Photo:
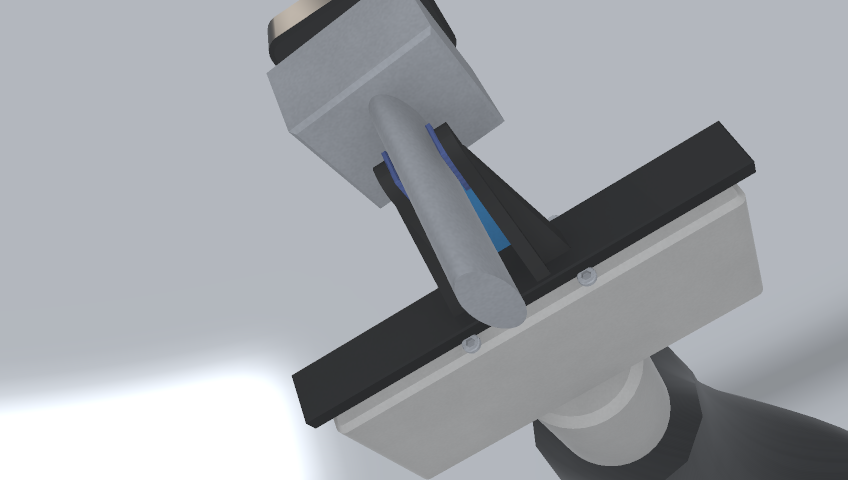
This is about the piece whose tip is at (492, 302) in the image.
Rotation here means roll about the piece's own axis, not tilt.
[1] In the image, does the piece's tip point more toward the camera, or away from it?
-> toward
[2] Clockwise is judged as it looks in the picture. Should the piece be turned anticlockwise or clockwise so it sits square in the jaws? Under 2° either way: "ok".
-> clockwise
